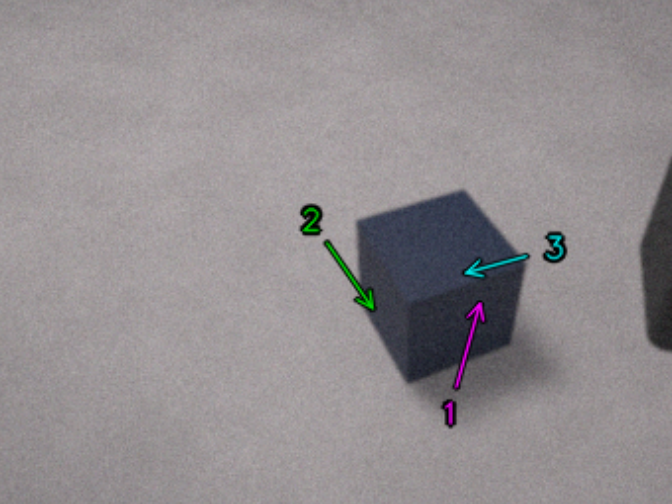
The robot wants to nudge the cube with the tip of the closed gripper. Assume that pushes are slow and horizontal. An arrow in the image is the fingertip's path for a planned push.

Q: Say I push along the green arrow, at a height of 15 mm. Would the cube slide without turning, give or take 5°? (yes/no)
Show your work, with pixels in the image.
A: The push goes from [326, 242] to [372, 307].
In the image, it goes mostly down.
The center of mass is at [435, 284]. Projected to the push's height, it's at [434, 305].
The push's line passes left of the center of mass.
Pushing down, left of the center of mass, turns it counterclockwise.
Answer: no
